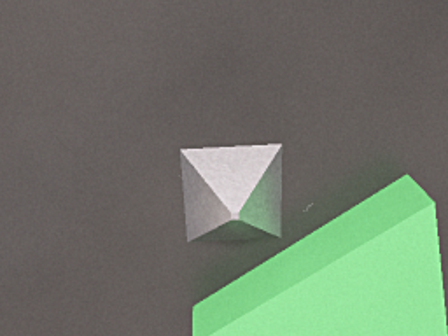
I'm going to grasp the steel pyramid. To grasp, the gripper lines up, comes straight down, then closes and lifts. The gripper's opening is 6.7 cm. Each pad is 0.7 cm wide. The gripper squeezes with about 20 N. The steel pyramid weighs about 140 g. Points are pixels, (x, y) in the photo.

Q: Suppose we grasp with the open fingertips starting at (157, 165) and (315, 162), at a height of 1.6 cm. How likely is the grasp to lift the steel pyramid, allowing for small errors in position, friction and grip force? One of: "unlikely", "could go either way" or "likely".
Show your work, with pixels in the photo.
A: Way in: clear.
Between the pads: nothing. They close 0.7 cm to the side of it.
Answer: unlikely
